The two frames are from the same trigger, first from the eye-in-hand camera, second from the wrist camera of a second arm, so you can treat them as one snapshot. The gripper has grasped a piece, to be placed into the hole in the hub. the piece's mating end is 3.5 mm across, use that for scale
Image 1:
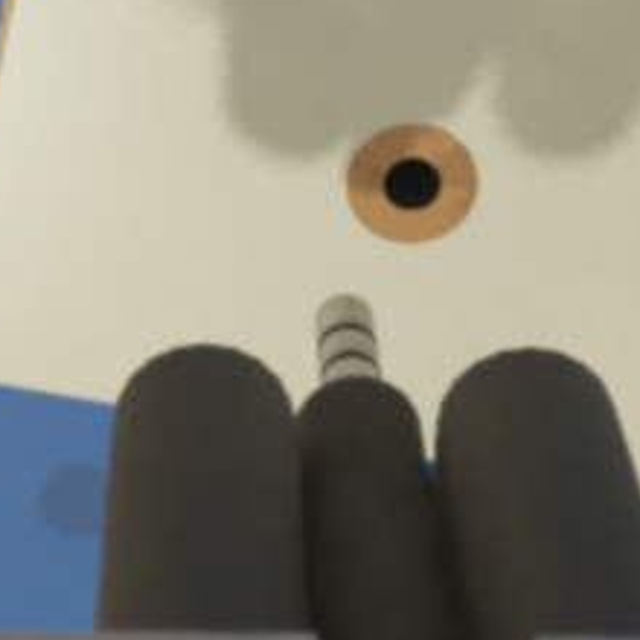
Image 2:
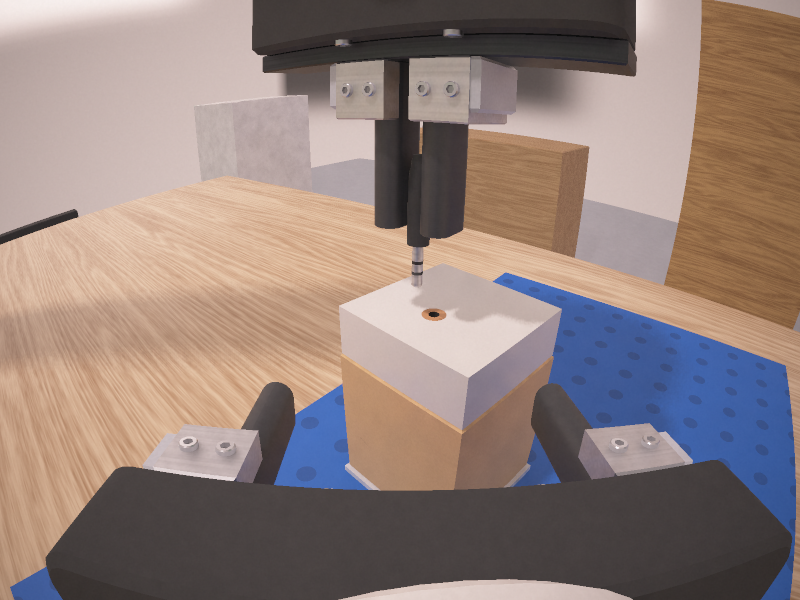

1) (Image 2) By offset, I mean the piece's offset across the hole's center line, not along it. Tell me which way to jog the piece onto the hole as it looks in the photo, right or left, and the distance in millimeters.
Right, 6 millimeters
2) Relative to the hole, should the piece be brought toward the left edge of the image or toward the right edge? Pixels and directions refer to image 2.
It should be brought toward the right edge.
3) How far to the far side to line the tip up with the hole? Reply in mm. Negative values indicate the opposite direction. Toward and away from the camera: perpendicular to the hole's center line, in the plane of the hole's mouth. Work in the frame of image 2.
+1
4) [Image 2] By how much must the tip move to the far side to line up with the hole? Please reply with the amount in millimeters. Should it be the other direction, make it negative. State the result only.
+1
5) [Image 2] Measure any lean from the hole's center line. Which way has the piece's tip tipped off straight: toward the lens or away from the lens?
Toward the lens, by 3°.
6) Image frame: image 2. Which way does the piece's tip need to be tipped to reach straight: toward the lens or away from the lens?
Away from the lens, by 3°.
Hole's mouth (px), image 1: (412, 184)
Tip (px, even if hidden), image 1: (344, 316)
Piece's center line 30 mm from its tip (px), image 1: (375, 605)
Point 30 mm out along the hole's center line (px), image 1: (466, 445)
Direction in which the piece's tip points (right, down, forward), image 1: [0.00, -0.26, 0.96]
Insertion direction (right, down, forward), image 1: [-0.02, -0.31, 0.95]
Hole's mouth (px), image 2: (433, 314)
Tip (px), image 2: (416, 285)
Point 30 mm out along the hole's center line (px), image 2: (437, 227)
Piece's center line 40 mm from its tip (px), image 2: (420, 159)
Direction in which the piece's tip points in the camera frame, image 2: [-0.01, 0.91, 0.41]
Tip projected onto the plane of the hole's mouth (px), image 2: (415, 314)
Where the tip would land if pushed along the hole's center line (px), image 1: (333, 234)
